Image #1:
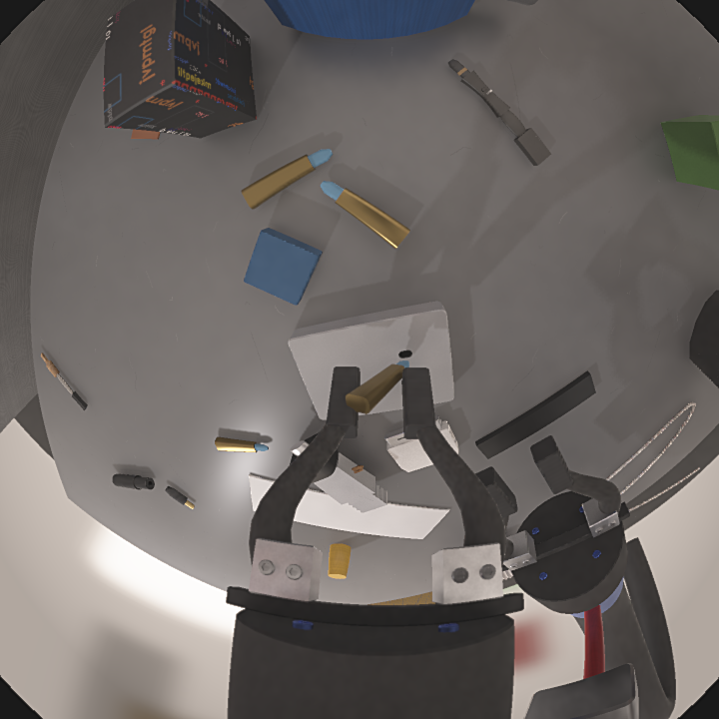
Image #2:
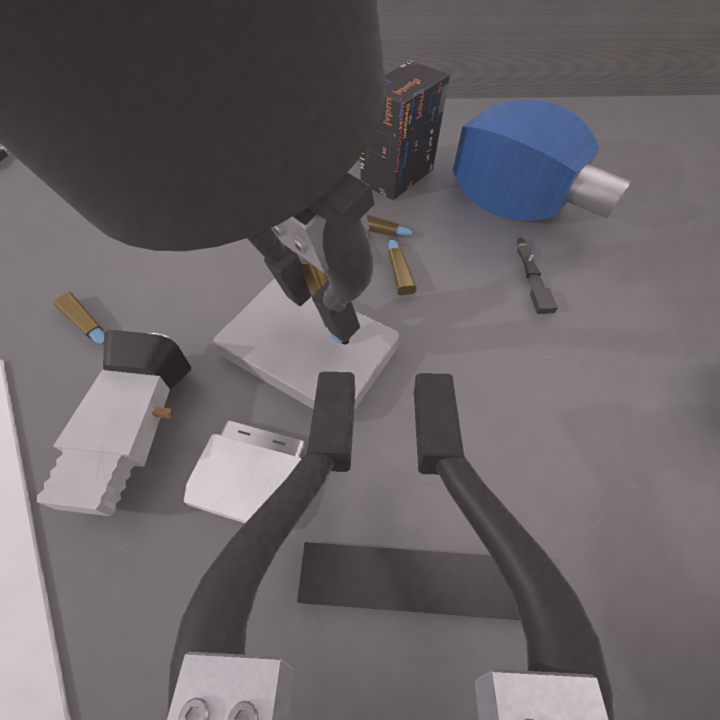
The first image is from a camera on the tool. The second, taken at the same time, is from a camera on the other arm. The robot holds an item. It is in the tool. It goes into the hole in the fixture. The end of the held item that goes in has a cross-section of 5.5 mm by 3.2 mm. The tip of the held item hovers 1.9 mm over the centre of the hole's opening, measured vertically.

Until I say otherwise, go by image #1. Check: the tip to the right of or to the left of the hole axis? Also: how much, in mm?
right, 0.2 mm
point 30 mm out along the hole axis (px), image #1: (410, 396)
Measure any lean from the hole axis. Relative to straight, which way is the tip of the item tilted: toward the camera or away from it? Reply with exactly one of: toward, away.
away
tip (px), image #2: (339, 342)
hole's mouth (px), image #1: (405, 354)
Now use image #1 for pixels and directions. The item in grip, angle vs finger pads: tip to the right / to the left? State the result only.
right
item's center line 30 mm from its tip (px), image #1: (371, 392)
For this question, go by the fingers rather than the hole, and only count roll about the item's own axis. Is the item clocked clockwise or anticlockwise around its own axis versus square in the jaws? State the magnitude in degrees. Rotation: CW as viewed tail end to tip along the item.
anticlockwise, 8°
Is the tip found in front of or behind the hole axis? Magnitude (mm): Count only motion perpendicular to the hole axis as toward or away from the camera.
behind, 3.0 mm
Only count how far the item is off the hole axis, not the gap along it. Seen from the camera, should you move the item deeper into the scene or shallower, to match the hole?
Shallower
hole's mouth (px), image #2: (342, 340)
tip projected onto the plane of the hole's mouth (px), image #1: (406, 359)
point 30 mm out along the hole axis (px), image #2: (341, 295)
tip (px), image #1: (406, 362)
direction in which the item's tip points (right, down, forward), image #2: [0.29, 0.82, 0.49]
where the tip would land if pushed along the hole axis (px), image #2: (339, 344)
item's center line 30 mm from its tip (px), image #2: (316, 281)
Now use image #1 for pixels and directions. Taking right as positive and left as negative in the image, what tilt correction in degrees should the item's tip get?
-29°
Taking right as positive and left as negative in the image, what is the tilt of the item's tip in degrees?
29°
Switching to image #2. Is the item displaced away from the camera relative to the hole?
No
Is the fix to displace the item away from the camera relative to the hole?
Yes
